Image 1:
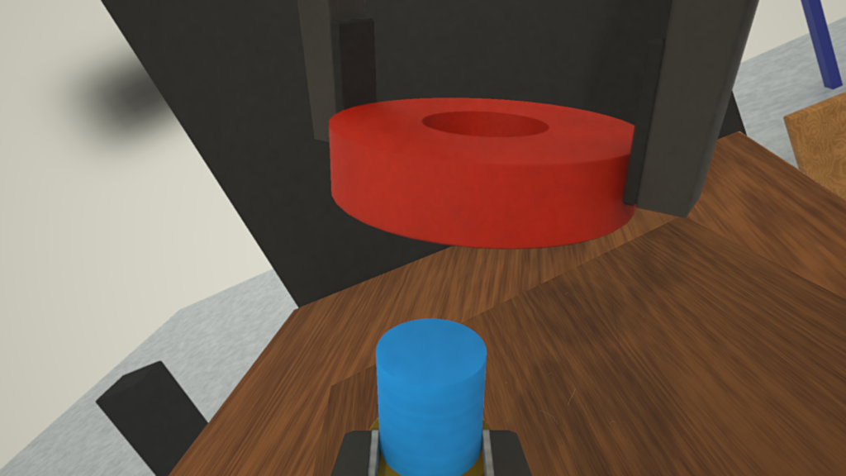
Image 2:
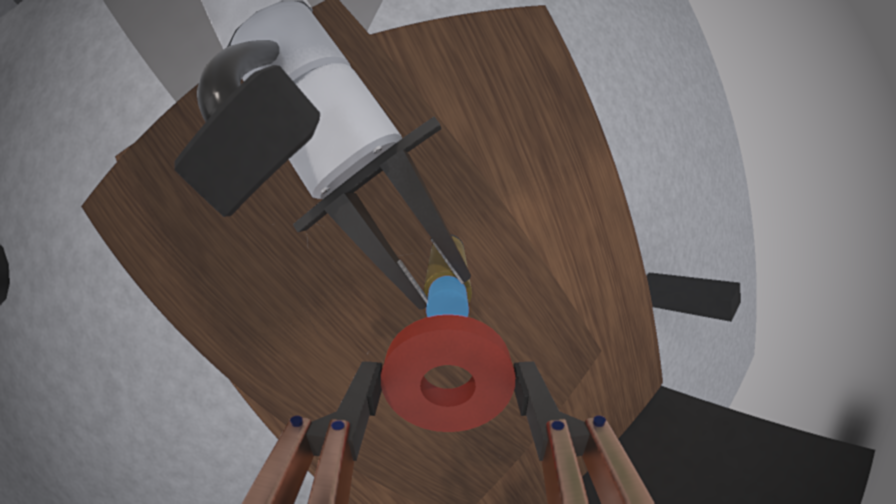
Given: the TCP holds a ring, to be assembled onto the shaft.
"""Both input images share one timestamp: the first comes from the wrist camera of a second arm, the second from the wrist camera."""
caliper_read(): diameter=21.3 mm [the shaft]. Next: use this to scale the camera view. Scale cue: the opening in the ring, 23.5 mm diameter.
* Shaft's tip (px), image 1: (431, 349)
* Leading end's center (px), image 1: (479, 189)
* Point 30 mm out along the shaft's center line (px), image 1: (432, 205)
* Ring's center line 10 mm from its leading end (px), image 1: (483, 138)
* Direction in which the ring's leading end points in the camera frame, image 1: [-0.03, 0.92, 0.39]
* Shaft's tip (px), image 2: (447, 310)
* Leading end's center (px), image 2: (448, 369)
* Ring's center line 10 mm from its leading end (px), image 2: (448, 382)
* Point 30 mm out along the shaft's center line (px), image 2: (447, 339)
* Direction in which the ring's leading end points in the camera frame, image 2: [0.00, -0.30, 0.95]
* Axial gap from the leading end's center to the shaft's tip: 27.7 mm
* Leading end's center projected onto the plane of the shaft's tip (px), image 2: (448, 339)
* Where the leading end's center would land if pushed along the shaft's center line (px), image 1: (474, 310)
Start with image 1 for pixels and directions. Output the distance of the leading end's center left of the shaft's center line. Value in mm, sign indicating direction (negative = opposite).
-8.5
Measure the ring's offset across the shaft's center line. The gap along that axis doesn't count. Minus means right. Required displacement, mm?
8.5 mm
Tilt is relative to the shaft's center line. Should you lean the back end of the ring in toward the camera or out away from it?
toward
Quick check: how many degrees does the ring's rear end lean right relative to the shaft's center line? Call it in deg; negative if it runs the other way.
1.5
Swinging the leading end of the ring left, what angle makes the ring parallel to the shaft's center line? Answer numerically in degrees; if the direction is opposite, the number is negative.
-1.5
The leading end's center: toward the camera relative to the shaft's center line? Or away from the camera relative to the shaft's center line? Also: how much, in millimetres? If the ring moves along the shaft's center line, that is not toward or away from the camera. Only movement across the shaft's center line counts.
Away, 14.5 mm
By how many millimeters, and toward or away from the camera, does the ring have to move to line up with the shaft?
14.5 mm toward the camera.
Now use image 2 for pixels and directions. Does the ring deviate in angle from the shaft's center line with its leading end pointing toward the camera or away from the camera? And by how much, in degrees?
Toward, 2.7°
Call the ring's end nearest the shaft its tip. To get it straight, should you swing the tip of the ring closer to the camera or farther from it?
farther
